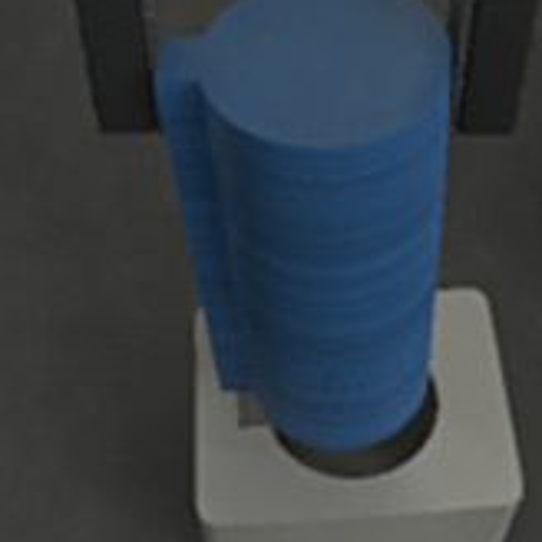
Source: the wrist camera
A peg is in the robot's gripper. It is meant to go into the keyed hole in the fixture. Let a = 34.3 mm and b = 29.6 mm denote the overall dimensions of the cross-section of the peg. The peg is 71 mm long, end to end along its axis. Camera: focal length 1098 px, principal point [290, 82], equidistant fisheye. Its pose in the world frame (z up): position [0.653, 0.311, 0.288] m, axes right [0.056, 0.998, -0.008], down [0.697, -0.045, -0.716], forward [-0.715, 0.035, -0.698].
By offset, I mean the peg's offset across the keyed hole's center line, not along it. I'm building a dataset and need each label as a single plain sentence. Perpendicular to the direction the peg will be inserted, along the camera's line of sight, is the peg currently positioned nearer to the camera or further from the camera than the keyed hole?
It is positioned further from the camera.
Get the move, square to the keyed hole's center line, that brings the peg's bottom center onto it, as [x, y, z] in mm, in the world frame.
[1.3, 2.3, 0.0]
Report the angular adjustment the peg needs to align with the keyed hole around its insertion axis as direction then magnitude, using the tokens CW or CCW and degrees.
CCW 4
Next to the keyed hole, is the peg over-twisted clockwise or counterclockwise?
clockwise
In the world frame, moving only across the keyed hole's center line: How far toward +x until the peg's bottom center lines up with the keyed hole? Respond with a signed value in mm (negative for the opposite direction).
1.3
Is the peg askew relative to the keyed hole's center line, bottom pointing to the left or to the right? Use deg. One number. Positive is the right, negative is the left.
3
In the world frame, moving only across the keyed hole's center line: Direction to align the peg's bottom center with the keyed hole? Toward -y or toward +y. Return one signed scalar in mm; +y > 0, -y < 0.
2.3
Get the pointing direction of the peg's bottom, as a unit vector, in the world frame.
[0.00, 0.05, -1.00]
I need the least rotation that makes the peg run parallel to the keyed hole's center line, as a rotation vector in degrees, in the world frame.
[-3, 0, 0]
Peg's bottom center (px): [339, 370]
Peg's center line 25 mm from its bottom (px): [335, 284]
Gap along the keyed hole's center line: 8.5 mm
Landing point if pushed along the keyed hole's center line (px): [338, 395]
